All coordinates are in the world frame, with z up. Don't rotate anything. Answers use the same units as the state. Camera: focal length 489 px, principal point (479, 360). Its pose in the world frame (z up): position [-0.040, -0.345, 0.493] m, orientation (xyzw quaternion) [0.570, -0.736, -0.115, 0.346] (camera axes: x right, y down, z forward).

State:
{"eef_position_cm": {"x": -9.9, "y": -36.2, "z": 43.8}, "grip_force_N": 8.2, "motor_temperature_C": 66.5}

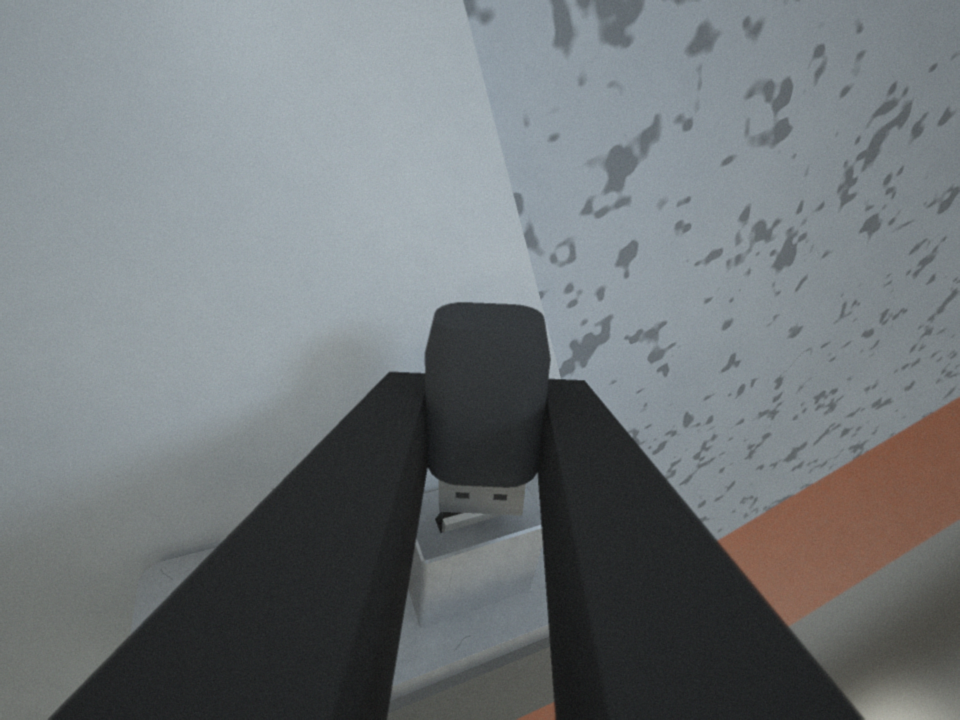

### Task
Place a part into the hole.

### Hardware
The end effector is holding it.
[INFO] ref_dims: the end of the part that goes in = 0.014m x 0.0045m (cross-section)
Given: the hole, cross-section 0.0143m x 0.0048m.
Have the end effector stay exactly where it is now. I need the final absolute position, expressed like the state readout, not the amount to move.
{"x": -9.9, "y": -36.2, "z": 43.8}

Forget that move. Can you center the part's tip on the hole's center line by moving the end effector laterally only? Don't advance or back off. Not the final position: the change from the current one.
{"x": 0.0, "y": 0.1, "z": 0.0}
